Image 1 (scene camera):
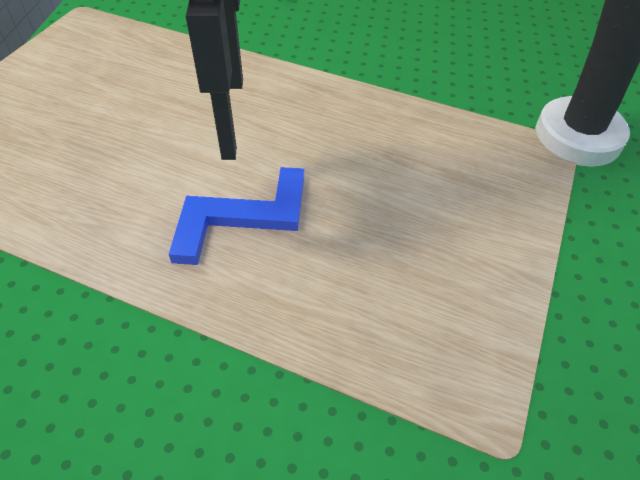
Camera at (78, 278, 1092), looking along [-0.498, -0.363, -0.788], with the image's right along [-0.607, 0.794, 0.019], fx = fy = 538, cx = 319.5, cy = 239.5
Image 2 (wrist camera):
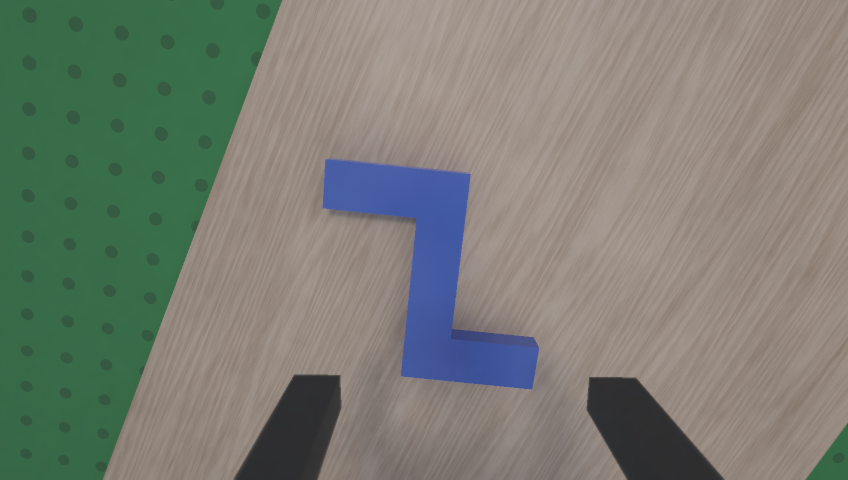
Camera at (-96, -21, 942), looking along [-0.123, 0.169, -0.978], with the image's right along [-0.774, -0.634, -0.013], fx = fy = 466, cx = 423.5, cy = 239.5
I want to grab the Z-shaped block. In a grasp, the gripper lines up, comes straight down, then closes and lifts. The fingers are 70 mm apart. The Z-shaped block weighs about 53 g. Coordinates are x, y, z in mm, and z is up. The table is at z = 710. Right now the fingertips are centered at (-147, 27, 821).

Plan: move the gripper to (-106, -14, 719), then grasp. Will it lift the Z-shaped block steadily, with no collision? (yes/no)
no

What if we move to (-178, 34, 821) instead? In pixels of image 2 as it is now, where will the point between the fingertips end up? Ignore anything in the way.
(527, 468)
